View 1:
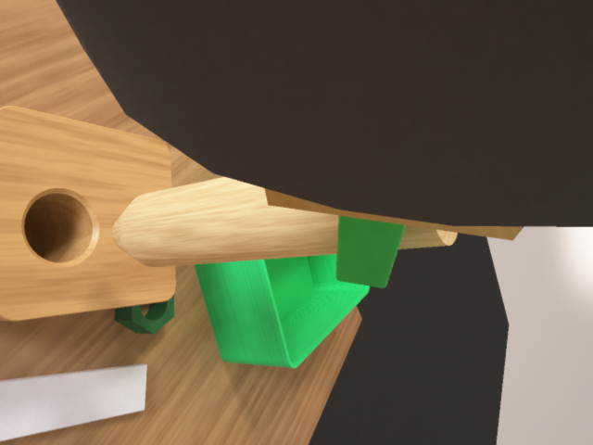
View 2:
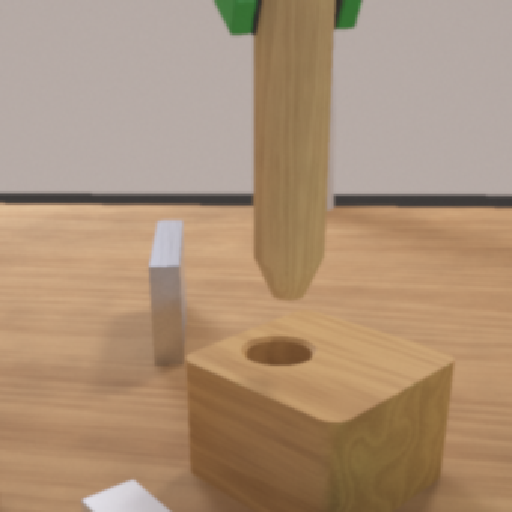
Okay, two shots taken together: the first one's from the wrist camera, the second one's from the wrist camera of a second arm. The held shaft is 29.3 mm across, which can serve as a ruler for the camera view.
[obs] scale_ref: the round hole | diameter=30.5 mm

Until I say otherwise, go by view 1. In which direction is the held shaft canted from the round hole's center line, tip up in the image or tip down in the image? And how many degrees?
0°
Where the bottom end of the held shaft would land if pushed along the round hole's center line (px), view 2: (286, 359)
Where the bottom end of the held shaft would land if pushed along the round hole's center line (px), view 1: (83, 239)
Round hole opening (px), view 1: (63, 227)
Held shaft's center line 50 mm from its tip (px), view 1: (215, 221)
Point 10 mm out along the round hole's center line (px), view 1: (76, 225)
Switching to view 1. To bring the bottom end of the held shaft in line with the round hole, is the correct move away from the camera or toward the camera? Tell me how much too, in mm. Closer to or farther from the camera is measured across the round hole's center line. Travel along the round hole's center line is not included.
Toward, 8.5 mm
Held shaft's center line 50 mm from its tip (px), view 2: (290, 176)
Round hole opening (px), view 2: (278, 350)
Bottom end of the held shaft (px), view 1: (126, 233)
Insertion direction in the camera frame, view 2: [0.05, 0.91, 0.42]
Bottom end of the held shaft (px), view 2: (288, 294)
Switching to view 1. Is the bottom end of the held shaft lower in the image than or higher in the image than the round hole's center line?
Lower
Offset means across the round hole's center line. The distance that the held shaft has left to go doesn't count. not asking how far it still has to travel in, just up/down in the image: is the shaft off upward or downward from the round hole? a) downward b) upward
a
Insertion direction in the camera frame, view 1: [-0.83, 0.10, 0.55]
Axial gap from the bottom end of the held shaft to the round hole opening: 30.4 mm
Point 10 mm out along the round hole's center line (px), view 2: (279, 329)
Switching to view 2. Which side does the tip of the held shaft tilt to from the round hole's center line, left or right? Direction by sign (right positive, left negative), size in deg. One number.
0
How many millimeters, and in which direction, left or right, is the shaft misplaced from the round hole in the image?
3.6 mm, right
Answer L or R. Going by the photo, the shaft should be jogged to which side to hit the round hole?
L
